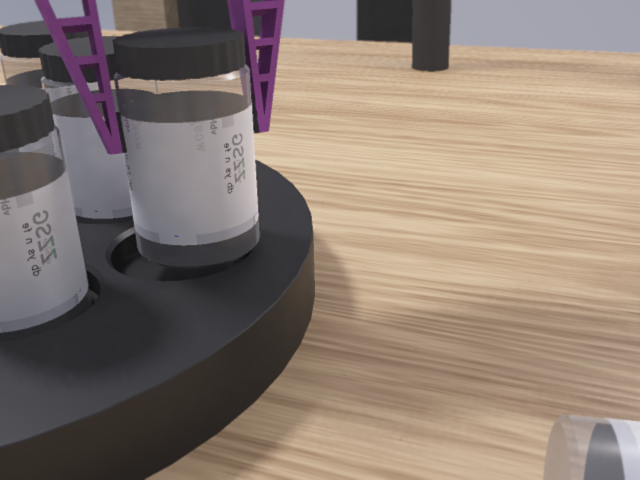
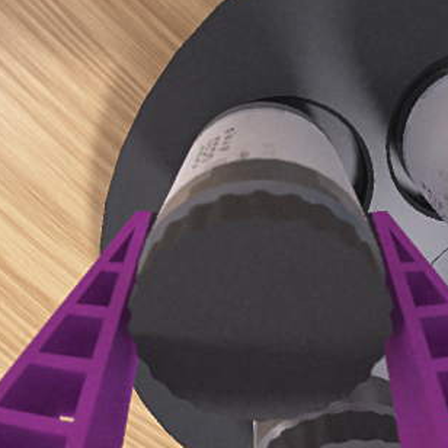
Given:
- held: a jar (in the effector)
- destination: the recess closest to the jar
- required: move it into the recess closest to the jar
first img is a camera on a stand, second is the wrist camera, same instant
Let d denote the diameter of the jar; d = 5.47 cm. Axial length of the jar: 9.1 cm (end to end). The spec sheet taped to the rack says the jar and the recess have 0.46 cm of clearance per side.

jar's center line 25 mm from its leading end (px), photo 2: (262,202)
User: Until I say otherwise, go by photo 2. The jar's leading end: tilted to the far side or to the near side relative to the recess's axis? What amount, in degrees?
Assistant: near side, 1.1 deg
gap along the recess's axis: 2 mm
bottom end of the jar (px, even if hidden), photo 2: (263,175)
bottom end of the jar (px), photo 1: (199,243)
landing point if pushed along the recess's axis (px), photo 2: (263,173)
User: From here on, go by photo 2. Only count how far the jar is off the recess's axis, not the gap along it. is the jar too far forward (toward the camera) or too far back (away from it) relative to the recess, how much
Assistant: too far forward, 6 mm
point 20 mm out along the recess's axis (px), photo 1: (176,204)
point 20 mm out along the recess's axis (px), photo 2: (285,208)
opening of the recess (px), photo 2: (282,187)
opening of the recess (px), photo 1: (181,245)
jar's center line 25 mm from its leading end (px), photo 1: (194,191)
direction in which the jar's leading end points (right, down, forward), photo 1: [0.02, 0.91, 0.42]
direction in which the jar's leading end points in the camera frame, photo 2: [0.01, -0.20, 0.98]
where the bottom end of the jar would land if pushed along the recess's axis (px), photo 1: (199,246)
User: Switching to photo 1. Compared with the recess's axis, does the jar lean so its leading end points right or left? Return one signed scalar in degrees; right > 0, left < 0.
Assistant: -0.3
